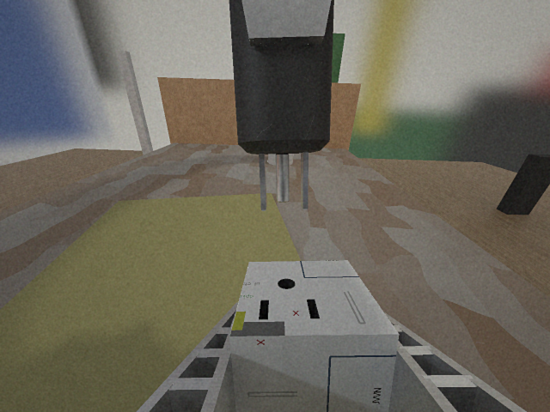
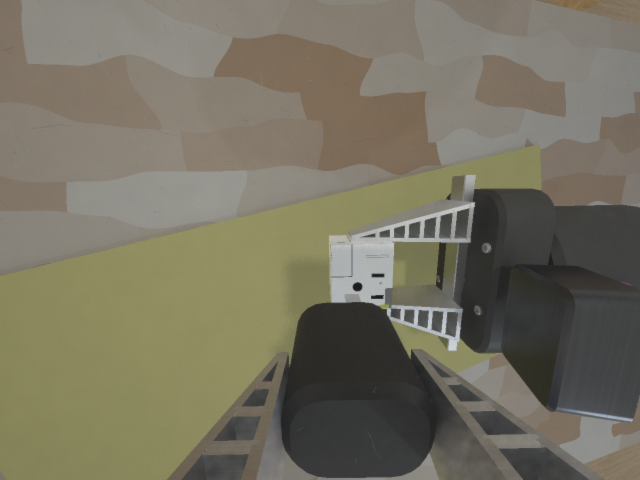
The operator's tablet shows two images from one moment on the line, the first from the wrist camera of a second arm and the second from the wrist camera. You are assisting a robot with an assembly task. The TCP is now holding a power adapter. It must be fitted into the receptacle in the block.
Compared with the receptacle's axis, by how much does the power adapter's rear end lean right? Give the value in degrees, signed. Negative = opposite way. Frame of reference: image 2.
-1
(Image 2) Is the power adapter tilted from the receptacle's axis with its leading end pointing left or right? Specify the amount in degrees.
right, 1 deg
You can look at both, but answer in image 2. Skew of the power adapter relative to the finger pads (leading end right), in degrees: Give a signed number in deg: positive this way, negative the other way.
1
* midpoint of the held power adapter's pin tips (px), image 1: (283, 204)
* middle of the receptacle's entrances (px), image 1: (287, 295)
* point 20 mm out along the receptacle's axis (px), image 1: (286, 229)
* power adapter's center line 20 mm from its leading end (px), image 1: (282, 144)
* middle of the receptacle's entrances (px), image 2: (368, 286)
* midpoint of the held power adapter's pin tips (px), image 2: (340, 308)
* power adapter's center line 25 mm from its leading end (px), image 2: (345, 343)
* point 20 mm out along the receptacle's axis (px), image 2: (376, 304)
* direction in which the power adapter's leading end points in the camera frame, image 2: [0.01, -0.22, 0.98]
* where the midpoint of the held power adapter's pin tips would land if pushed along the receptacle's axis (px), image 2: (336, 287)
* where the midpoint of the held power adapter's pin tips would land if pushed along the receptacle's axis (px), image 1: (284, 264)
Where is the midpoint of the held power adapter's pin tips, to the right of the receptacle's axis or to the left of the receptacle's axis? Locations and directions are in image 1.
left
